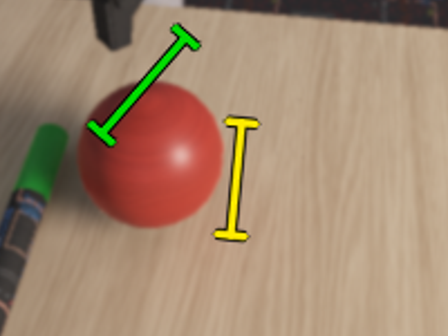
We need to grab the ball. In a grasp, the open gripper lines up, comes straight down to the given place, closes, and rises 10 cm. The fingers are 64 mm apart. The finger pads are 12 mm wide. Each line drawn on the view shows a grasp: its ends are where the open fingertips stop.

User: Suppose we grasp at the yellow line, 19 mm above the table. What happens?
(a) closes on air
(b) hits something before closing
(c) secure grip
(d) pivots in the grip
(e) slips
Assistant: e
